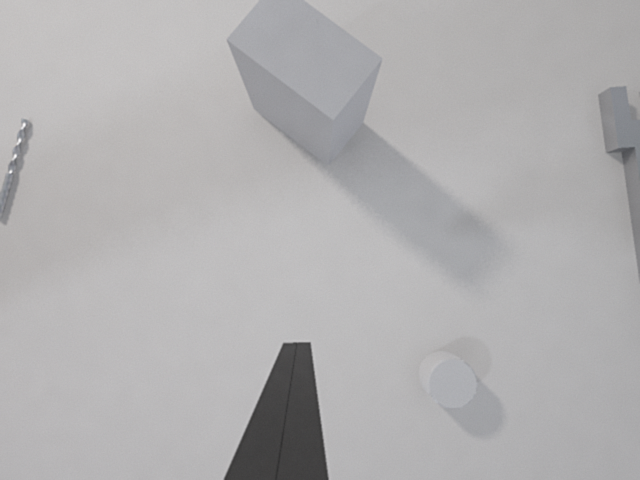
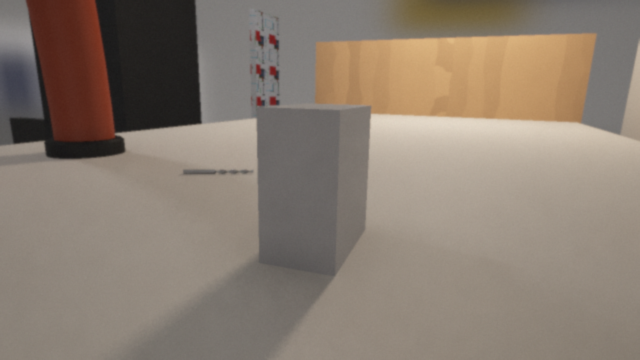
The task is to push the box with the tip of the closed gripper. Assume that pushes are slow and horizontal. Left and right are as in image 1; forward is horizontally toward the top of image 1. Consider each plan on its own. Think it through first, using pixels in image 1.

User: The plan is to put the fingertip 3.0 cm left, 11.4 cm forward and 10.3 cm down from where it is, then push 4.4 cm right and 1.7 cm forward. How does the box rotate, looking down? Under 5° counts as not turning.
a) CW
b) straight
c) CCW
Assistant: Center of mass: (306, 88)
Path: (262, 147) to (327, 123)
Looking along the push, its line passes 1.4 cm right of the center of mass.
Pushing on the right turns it counterclockwise.
Answer: c

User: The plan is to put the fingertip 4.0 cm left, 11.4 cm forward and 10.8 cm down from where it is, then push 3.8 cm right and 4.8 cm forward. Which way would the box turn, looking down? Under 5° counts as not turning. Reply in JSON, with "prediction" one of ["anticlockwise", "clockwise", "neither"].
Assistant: Center of mass: (306, 88)
Path: (249, 149) to (303, 82)
Looking along the push, its line passes 1.6 cm left of the center of mass.
Pushing on the left turns it clockwise.
Answer: {"prediction": "clockwise"}

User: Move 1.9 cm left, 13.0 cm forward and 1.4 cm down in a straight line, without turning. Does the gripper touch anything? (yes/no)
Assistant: Path of the gripper's tip: (297, 352) to (256, 43)
Height above the table: 11.2 cm to 9.8 cm
Nothing is in the way.
Answer: no
